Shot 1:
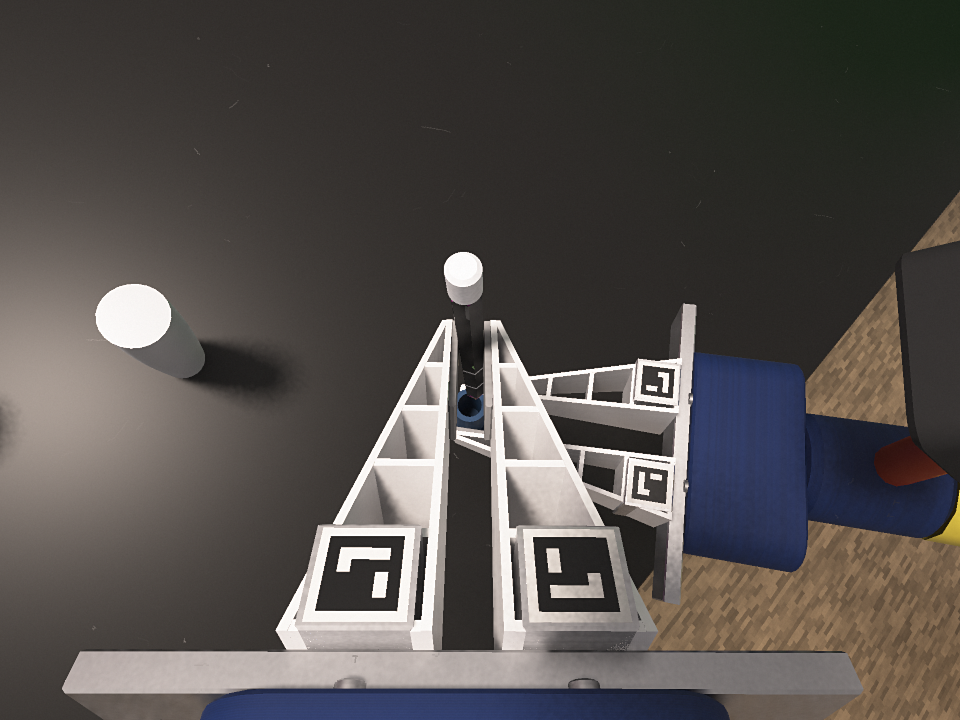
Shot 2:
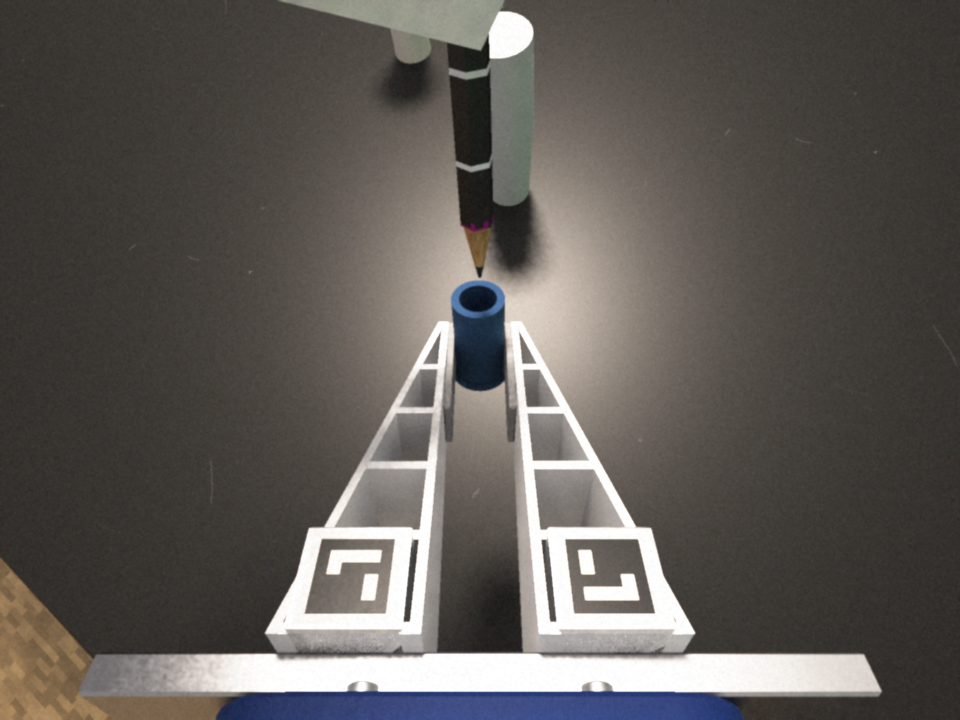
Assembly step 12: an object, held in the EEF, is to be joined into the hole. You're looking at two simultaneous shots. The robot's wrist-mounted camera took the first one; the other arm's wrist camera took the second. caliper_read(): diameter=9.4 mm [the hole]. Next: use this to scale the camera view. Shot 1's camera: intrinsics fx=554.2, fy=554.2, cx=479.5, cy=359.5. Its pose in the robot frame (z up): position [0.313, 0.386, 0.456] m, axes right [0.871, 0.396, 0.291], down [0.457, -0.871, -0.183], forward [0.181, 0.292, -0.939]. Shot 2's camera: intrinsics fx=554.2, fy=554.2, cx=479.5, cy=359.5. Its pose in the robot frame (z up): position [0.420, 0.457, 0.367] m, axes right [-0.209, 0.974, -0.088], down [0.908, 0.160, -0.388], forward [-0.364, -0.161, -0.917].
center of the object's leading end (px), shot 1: [476, 398]
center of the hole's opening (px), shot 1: [469, 405]
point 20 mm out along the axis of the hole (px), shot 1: [469, 391]
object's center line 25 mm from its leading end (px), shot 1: [474, 381]
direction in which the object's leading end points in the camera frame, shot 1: [0.02, 0.30, 0.95]
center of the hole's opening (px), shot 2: [478, 298]
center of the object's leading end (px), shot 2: [479, 277]
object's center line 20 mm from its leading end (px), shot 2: [476, 200]
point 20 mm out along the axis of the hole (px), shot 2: [475, 232]
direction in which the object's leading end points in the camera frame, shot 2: [0.04, 0.67, 0.75]
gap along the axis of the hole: 9.1 mm
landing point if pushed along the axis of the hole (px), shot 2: [480, 305]
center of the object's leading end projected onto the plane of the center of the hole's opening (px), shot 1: [475, 404]
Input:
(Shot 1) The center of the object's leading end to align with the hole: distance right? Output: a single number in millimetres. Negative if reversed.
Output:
-2.4
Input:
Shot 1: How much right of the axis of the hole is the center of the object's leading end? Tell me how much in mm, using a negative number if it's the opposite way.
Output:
2.4
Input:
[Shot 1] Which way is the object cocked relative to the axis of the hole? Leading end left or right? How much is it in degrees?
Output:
2 degrees right
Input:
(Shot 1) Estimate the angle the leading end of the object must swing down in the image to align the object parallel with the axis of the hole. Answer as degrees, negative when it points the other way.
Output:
1
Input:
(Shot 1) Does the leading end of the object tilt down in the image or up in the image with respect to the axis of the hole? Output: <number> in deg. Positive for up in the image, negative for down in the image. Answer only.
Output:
1
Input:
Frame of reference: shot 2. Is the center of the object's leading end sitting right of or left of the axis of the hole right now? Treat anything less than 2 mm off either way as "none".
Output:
none
